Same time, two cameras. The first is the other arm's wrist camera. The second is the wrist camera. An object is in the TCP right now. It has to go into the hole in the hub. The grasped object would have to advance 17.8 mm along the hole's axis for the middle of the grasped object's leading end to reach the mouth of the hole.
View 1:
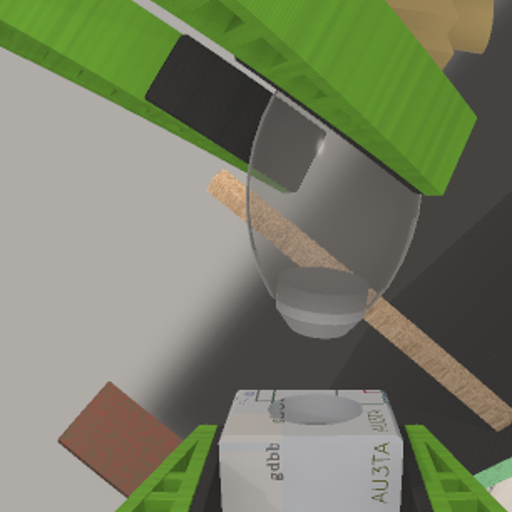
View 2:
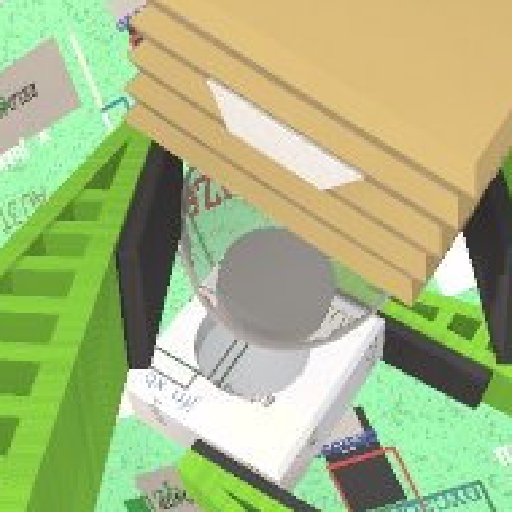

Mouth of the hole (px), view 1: (315, 408)
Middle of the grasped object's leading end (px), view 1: (318, 327)
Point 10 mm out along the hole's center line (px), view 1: (315, 361)
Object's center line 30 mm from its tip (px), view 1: (335, 172)
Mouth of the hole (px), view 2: (252, 344)
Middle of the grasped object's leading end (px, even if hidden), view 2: (268, 306)
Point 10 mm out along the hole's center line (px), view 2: (248, 318)
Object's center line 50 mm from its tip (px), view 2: (334, 113)
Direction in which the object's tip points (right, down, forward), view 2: [-0.20, 0.68, 0.71]
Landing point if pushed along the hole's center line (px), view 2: (273, 353)
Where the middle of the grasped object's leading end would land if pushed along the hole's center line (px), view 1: (318, 414)

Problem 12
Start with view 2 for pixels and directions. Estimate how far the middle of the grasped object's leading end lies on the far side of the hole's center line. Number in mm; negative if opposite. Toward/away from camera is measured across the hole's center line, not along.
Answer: -2

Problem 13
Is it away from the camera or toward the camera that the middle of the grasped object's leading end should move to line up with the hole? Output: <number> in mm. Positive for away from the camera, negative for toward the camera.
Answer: 2

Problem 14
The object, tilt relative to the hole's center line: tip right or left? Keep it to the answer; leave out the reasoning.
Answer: Left

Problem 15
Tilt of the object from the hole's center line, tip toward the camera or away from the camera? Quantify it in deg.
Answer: Away, 2 degrees

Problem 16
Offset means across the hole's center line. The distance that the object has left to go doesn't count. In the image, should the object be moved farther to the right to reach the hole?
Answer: No

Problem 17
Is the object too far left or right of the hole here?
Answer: right
